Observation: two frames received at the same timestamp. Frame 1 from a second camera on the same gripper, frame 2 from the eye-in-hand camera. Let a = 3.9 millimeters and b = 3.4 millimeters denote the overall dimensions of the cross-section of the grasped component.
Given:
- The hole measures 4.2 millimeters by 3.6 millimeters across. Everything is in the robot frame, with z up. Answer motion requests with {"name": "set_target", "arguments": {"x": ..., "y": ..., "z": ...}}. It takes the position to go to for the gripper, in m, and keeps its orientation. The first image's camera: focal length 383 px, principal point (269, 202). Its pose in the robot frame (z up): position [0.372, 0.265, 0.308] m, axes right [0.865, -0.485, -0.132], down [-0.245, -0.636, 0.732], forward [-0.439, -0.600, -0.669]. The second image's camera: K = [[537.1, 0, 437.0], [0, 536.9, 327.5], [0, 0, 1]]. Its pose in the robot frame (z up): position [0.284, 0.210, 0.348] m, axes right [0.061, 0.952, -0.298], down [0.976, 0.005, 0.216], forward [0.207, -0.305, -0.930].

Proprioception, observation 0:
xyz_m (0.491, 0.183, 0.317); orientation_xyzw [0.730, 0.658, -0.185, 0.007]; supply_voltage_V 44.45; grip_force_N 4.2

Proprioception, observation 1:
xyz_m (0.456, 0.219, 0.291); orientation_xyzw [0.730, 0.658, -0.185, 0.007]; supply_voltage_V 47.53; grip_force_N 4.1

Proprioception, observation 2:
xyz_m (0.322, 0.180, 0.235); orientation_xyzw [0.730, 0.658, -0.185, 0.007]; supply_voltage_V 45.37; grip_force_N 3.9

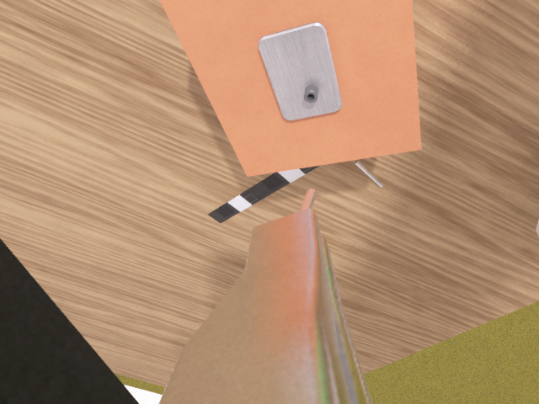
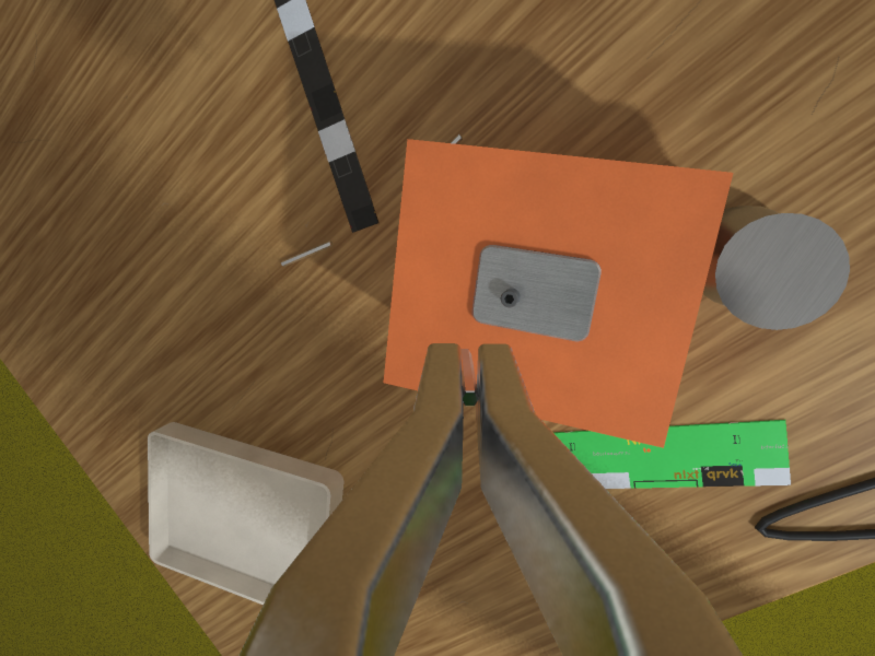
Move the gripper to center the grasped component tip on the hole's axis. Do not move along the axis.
{"name": "set_target", "arguments": {"x": 0.318, "y": 0.181, "z": 0.235}}
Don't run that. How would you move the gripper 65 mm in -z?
{"name": "set_target", "arguments": {"x": 0.322, "y": 0.180, "z": 0.170}}
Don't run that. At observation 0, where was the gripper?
(0.491, 0.183, 0.317)
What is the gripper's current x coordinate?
0.322
